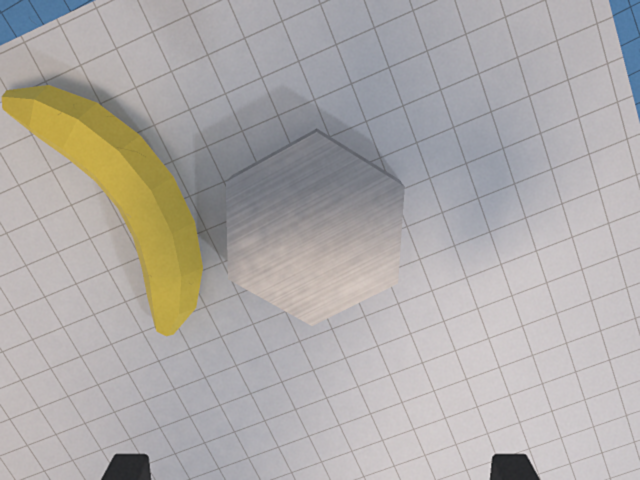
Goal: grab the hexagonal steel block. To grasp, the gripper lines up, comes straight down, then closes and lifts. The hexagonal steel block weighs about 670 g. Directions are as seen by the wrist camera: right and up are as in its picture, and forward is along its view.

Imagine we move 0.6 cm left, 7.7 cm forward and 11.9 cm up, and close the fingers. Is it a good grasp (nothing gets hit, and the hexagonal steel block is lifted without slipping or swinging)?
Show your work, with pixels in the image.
Open fingertips: (191, 132) and (423, 132)
Their height above the table: 0.5 cm
Way in: clear.
The fingers overlap it by 1.2 cm from their tips.
They only catch its edge, so the first finger pushes it aside.
Answer: No

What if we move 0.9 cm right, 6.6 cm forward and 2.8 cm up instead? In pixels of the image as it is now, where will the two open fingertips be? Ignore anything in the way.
(220, 343) and (464, 343)
